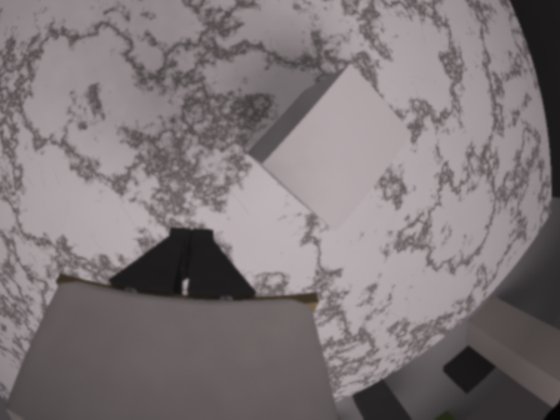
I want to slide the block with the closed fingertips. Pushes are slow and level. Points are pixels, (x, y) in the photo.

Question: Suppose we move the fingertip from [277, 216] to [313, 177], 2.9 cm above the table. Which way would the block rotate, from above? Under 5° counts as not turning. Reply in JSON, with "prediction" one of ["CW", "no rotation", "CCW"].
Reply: {"prediction": "CCW"}
